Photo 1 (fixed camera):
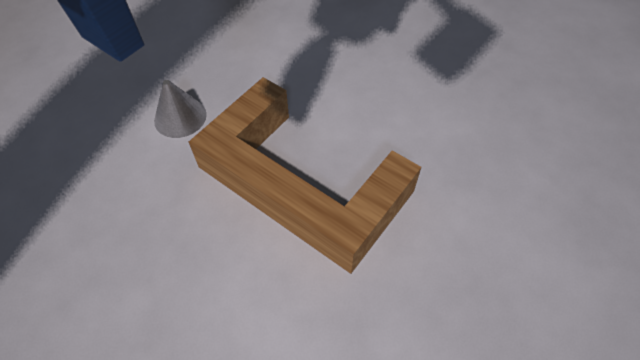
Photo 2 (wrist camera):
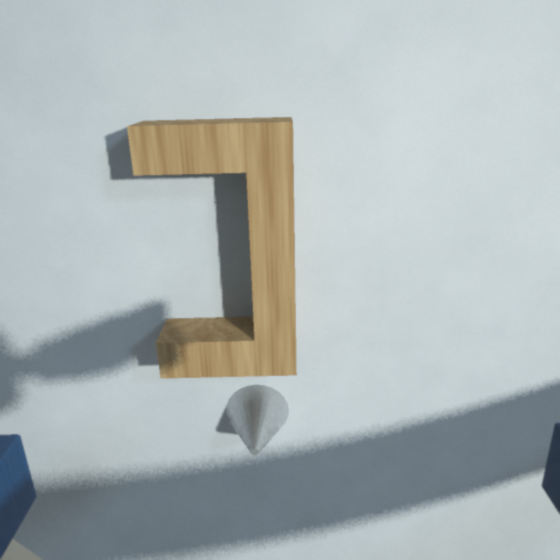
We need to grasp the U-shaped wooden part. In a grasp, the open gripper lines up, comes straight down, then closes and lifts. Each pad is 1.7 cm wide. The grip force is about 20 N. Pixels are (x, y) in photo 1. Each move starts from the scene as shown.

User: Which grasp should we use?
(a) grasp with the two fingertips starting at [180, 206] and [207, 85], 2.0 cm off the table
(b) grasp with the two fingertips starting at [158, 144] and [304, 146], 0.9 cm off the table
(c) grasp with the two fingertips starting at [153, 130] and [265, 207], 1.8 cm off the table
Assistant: (b)
